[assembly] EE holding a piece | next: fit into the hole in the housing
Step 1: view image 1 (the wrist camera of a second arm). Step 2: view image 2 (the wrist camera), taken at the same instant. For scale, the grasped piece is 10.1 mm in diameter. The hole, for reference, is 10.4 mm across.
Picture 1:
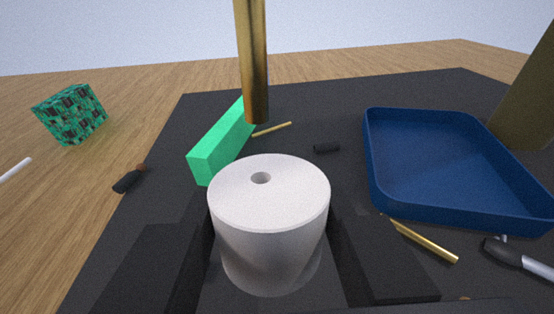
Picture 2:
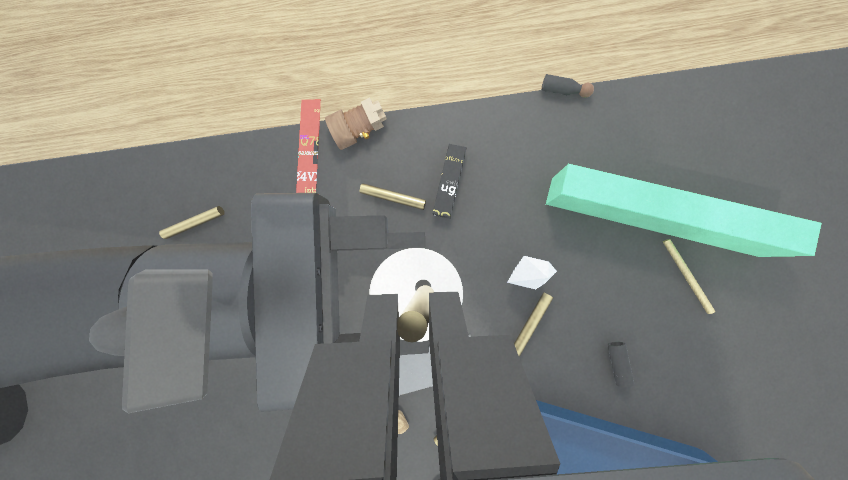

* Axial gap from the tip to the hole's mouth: 30.5 mm
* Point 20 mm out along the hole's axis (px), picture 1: x=258, y=141
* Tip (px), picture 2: x=425, y=295
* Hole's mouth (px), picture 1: x=260, y=177
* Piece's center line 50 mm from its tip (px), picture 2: x=416, y=316
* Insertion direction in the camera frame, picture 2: [-0.07, 0.01, 1.00]
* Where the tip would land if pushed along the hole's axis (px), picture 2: x=423, y=287
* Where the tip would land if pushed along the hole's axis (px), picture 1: x=260, y=177
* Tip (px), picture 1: x=257, y=119
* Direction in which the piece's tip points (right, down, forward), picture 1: [-0.01, 0.80, 0.61]
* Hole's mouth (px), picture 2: x=423, y=287
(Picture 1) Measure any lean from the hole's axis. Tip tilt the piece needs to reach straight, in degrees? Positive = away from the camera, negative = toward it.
-6°
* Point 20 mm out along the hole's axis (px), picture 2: x=424, y=292
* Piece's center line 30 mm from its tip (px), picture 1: x=251, y=37
